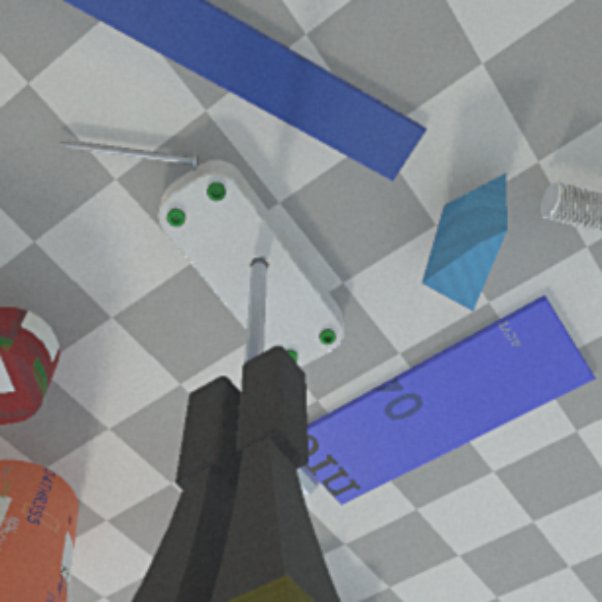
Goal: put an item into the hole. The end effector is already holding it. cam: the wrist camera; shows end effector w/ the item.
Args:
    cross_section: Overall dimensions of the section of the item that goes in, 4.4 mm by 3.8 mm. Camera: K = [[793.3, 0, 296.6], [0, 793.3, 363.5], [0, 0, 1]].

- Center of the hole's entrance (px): (259, 265)
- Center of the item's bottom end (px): (259, 268)
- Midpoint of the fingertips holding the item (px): (247, 384)
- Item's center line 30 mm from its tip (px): (255, 329)
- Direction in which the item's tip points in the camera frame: [-0.01, -0.58, 0.81]
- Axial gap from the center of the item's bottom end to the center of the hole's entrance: 2.1 mm
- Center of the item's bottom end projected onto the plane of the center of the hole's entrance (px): (259, 265)
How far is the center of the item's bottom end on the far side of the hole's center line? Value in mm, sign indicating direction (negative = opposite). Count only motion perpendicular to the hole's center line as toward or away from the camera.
0.0
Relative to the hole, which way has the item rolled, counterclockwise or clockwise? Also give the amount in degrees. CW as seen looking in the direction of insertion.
Can't tell exactly from this view: somewhere between 19° clockwise and 14° counterclockwise. A closer look or another angle would help.
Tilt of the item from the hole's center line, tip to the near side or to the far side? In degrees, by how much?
0°
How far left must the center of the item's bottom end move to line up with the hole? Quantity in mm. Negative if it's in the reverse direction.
-0.1
